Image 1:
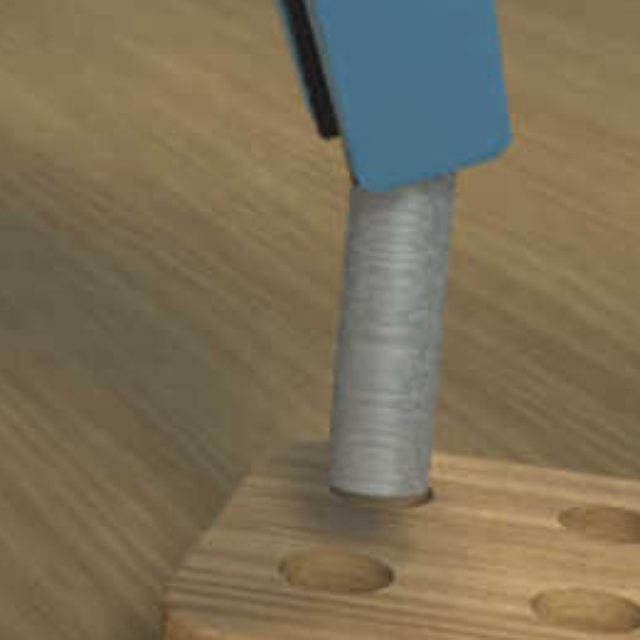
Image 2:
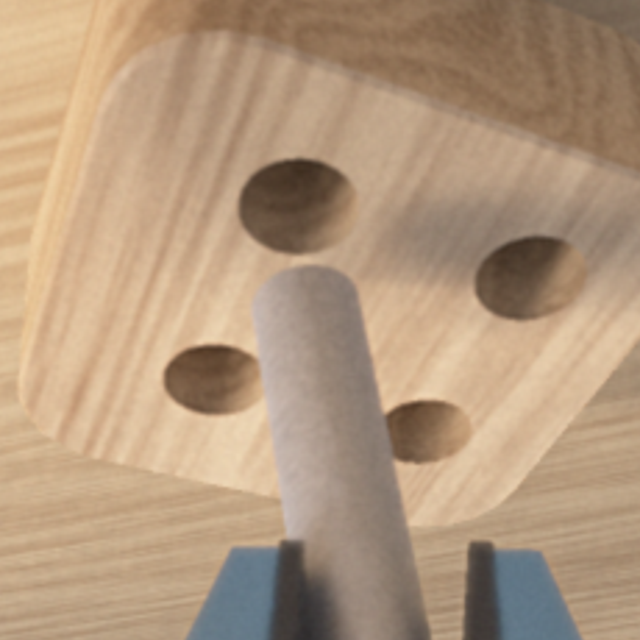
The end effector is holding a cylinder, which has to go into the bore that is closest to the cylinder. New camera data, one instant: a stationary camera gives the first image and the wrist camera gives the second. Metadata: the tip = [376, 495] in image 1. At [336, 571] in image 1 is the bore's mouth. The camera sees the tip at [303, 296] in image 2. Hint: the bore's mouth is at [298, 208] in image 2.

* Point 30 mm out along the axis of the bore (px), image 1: [369, 227]
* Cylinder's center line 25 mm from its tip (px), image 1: [401, 200]
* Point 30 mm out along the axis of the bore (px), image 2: [312, 508]
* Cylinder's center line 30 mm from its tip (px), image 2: [362, 611]
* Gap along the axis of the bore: 6.8 mm
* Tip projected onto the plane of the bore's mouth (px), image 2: [301, 236]
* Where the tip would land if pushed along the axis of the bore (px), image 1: [368, 571]
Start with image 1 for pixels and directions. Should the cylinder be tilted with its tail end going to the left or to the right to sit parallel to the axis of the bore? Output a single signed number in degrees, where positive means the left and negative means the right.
-1
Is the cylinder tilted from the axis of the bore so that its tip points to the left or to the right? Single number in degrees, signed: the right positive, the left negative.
1
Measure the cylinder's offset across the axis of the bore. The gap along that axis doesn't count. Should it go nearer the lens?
Yes
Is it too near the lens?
No
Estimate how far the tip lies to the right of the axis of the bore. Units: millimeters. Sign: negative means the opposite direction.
2.7
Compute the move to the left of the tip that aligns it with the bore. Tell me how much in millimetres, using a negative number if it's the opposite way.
2.7
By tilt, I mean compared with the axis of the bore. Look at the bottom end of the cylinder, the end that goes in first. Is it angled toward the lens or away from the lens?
toward
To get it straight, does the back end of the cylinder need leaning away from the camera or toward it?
Toward the camera
